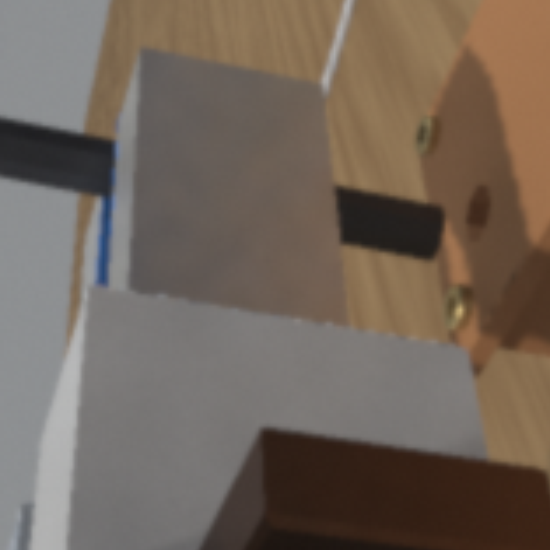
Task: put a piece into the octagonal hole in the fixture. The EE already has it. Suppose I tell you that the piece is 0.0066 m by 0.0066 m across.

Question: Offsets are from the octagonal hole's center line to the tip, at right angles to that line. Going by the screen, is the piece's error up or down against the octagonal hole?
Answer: The error is down on the screen.

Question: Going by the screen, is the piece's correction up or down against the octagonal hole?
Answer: The correction is up on the screen.

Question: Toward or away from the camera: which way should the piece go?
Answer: Away from the camera

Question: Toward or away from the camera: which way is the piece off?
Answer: Toward the camera

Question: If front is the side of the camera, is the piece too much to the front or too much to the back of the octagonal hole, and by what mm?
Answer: Too much to the front, 2.7 mm.
